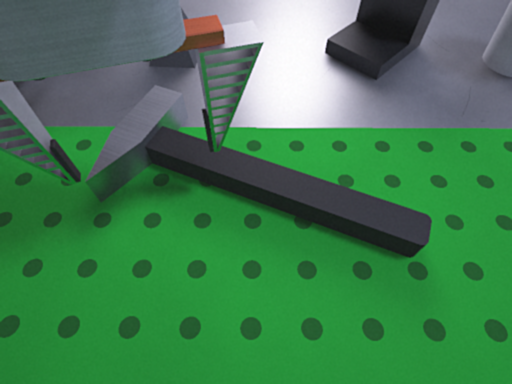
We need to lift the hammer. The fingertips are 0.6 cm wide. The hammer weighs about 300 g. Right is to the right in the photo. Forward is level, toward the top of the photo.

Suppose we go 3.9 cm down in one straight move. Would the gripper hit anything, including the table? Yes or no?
Yes
